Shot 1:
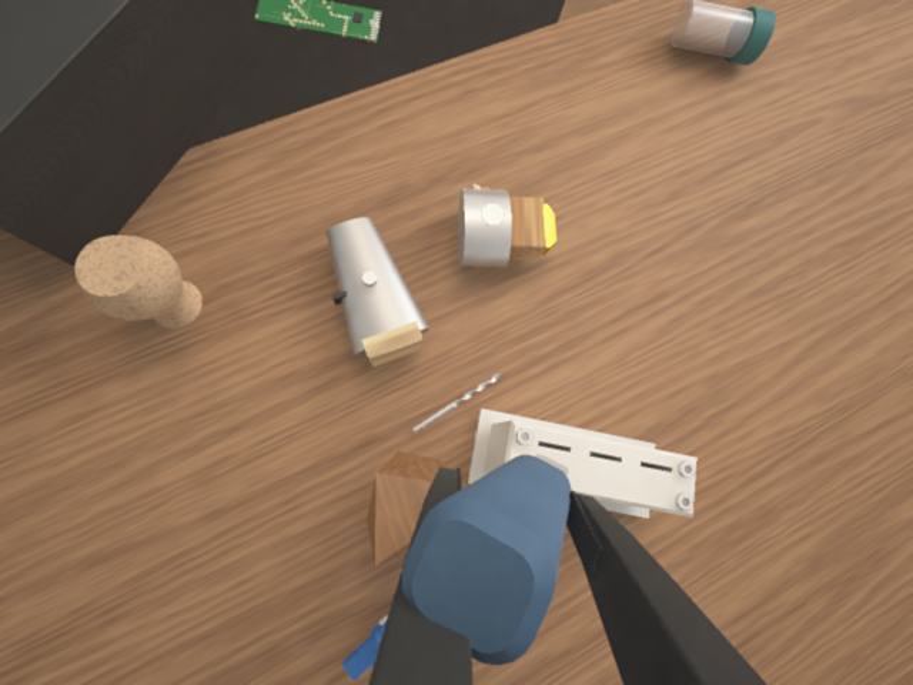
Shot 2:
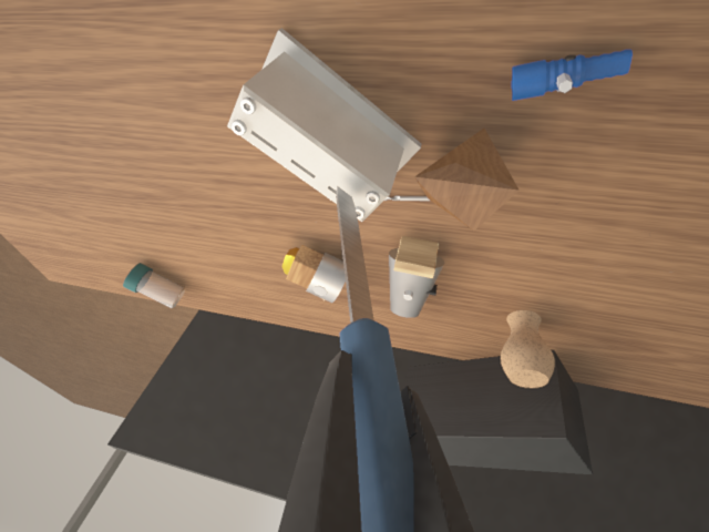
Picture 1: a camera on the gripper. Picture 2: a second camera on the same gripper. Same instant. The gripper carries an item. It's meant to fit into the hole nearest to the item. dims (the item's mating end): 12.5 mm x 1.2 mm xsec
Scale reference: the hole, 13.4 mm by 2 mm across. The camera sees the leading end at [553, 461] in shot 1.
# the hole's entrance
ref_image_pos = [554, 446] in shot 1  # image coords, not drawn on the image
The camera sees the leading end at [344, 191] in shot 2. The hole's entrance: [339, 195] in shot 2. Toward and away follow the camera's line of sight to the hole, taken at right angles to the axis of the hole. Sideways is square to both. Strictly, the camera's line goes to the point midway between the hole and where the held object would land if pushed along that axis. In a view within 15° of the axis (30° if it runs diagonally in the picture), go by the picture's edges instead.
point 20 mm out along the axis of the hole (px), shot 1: [572, 447]
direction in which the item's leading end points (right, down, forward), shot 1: [0.27, 0.15, 0.95]
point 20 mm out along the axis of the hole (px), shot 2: [327, 220]
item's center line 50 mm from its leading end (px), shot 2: [356, 277]
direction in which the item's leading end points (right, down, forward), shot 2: [-0.11, -0.79, 0.60]
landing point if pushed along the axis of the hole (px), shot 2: [346, 188]
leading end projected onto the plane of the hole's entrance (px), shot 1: [551, 460]

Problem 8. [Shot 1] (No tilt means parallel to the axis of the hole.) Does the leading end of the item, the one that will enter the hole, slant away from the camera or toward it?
away

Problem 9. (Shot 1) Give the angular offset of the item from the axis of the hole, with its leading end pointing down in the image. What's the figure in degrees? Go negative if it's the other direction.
-4.8

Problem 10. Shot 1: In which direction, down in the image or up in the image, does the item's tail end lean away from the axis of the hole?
down

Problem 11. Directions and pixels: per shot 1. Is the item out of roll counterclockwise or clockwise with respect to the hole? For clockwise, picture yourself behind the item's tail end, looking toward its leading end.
clockwise

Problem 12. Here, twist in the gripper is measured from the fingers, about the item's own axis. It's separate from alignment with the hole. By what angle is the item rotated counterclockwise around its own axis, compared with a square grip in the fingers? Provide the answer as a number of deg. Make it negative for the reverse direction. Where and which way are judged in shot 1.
-13.4

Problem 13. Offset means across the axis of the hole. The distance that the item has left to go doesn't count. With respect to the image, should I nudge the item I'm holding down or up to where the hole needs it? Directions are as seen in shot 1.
up

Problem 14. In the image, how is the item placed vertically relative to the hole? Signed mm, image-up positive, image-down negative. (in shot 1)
-6 mm

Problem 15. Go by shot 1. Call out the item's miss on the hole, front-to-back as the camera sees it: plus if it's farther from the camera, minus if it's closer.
-1 mm

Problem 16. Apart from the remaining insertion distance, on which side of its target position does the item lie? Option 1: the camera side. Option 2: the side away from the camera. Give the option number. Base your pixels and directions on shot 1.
1

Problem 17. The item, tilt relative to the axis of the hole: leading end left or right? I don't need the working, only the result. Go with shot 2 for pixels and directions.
left

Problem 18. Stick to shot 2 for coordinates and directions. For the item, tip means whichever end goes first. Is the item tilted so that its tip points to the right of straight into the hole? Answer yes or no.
no
